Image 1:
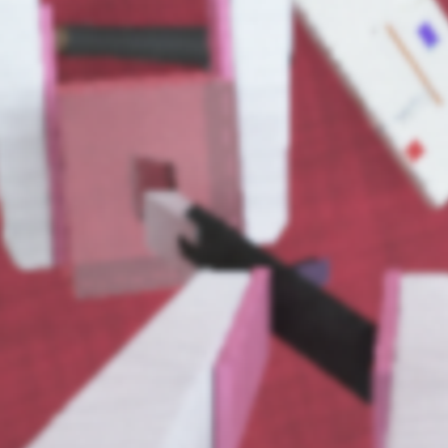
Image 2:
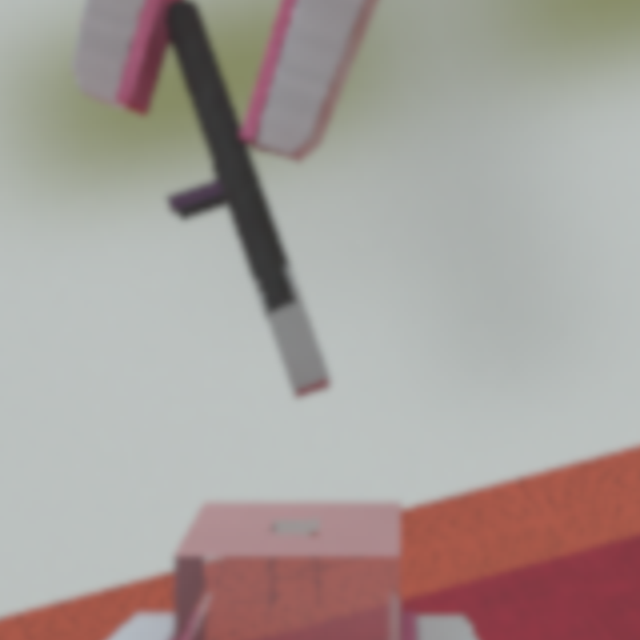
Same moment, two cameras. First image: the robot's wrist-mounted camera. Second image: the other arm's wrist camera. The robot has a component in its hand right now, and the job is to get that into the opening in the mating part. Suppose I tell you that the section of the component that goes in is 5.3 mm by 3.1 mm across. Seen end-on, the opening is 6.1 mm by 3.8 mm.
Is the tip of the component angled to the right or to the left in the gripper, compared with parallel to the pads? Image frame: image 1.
Left
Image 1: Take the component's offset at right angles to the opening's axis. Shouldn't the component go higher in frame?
Yes
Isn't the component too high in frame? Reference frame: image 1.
No
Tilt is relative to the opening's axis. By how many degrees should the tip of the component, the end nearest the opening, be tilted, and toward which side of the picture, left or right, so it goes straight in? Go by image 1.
21° to the right
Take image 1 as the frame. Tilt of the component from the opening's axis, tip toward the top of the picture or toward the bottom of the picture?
Up
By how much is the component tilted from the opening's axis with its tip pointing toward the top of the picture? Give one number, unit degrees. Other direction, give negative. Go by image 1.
14
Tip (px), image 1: (159, 214)
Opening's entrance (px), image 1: (157, 187)
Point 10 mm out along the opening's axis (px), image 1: (171, 197)
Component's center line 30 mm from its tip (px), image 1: (345, 345)
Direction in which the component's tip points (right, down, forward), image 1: [-0.60, -0.21, 0.78]
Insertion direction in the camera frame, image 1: [-0.27, 0.05, 0.96]
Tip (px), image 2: (312, 388)
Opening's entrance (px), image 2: (295, 526)
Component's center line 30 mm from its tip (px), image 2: (194, 53)
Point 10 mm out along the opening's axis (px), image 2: (295, 402)
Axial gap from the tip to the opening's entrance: 10.9 mm
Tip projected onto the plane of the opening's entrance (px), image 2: (312, 523)
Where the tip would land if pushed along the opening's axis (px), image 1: (144, 202)
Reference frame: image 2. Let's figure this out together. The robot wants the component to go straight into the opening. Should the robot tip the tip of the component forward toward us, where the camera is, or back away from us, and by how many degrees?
Back away from us, 18 degrees.
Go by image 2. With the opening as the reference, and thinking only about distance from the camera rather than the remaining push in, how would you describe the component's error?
Further from the camera than the target
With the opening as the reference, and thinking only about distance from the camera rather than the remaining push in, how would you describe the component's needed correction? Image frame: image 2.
Closer to the camera
